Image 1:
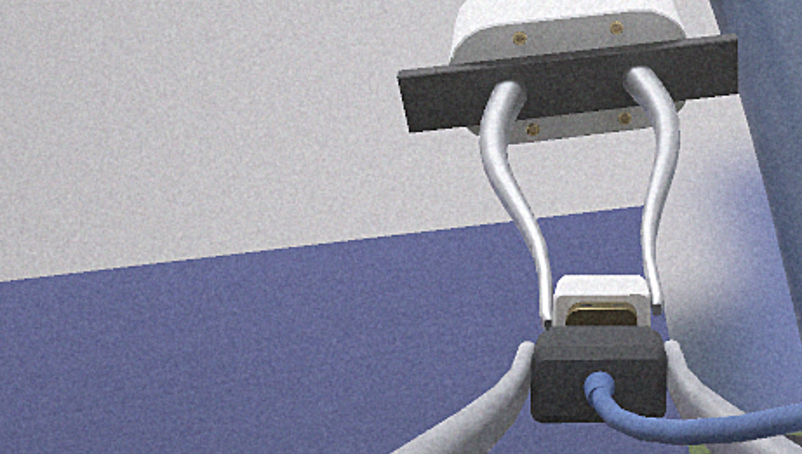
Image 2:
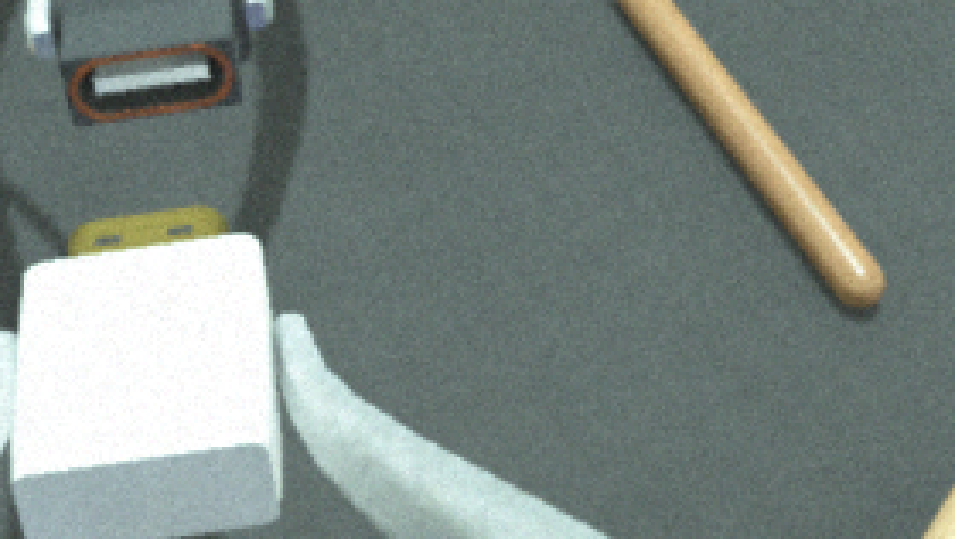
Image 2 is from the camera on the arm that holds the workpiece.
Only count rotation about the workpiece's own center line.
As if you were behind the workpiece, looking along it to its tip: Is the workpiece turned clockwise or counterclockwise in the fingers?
Counterclockwise

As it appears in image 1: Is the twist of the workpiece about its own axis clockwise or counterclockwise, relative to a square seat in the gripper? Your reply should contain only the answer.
Clockwise

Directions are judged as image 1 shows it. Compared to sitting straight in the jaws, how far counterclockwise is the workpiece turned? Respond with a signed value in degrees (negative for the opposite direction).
-8

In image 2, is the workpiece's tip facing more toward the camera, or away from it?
Away

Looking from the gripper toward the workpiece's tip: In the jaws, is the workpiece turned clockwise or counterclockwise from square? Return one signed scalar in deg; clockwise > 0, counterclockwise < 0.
-8
